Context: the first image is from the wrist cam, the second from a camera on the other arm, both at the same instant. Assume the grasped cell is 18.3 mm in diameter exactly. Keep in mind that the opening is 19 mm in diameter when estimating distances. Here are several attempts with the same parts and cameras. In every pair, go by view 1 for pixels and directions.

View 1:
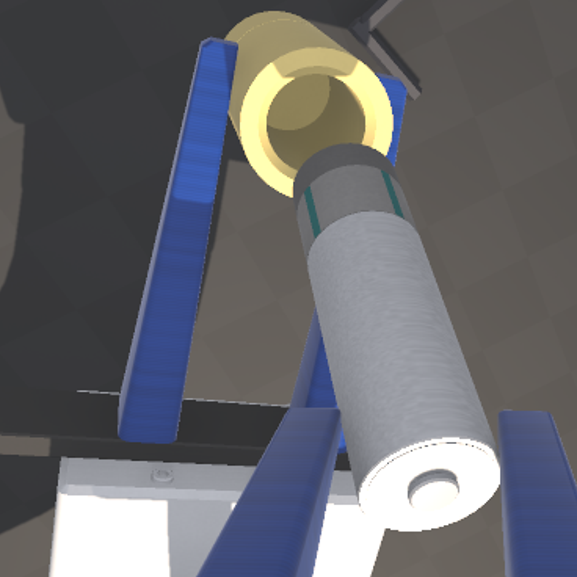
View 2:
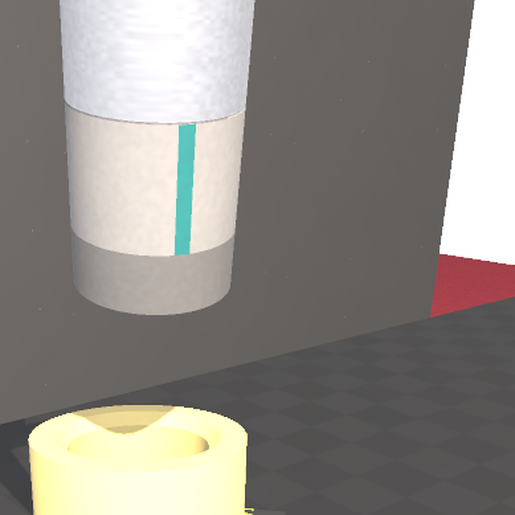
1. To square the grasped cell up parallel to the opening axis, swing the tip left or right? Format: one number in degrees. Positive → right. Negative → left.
-2
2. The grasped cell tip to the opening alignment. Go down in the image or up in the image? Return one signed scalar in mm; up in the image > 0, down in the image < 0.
6
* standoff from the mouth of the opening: 20 mm

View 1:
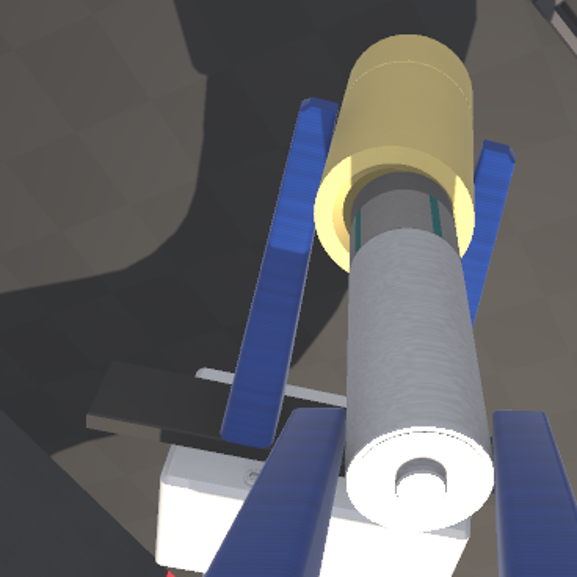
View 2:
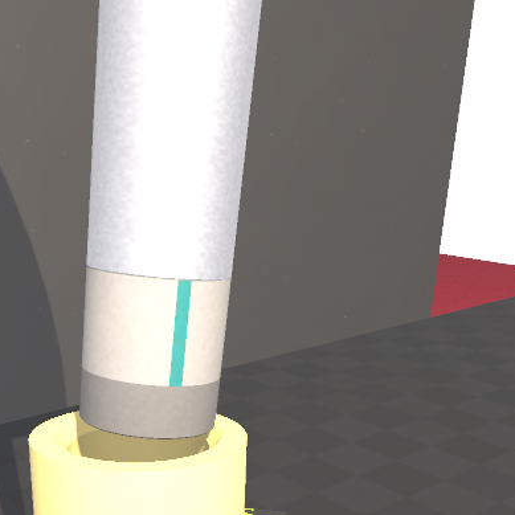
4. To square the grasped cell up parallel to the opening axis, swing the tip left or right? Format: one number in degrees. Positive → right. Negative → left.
5
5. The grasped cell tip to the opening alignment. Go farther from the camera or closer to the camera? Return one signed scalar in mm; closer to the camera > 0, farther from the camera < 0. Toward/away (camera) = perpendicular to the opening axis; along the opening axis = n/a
-2
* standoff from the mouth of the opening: 1 mm

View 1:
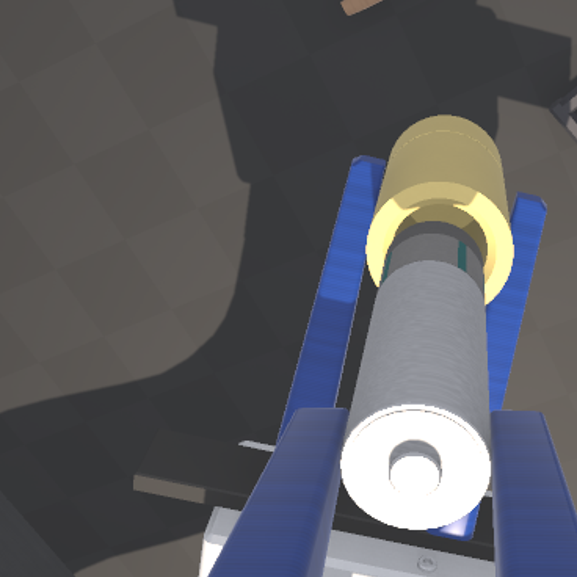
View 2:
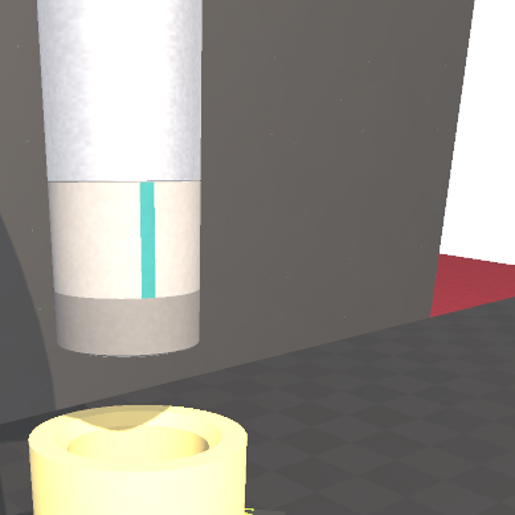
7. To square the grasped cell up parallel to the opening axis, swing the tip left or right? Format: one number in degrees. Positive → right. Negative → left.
0
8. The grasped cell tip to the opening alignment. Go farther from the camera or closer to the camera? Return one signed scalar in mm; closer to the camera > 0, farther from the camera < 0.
-2
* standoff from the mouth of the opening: 12 mm
